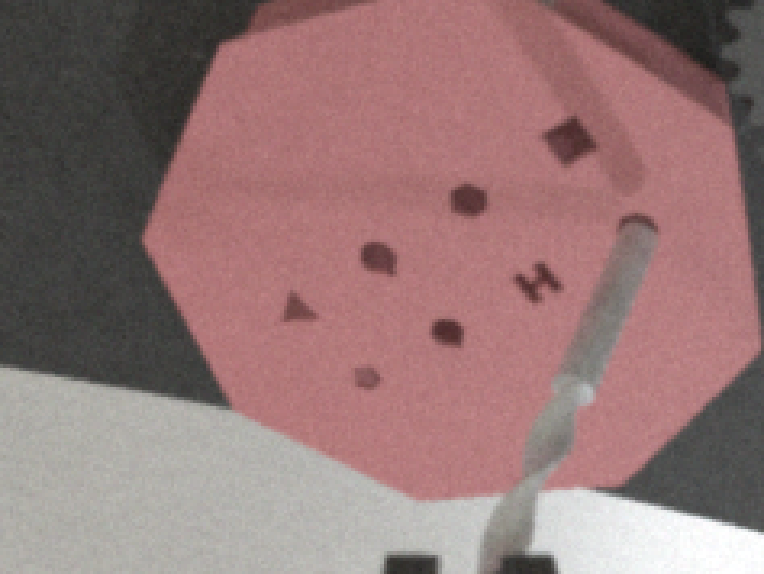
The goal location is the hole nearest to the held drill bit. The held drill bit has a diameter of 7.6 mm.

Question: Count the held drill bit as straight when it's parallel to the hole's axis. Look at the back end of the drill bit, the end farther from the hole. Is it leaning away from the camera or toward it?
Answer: Away
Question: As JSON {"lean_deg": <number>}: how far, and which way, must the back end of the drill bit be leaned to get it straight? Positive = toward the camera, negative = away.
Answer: {"lean_deg": 12}
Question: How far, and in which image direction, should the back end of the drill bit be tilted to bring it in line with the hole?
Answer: 15° to the right
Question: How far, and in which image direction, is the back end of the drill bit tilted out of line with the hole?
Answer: 15° to the left
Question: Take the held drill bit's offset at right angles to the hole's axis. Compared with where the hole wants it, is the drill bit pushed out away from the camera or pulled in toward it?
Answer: Pulled in
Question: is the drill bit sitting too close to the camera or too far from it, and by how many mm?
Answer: too close to the camera, 3.3 mm
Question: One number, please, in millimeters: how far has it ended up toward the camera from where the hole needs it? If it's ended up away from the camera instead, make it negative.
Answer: +3.3 mm
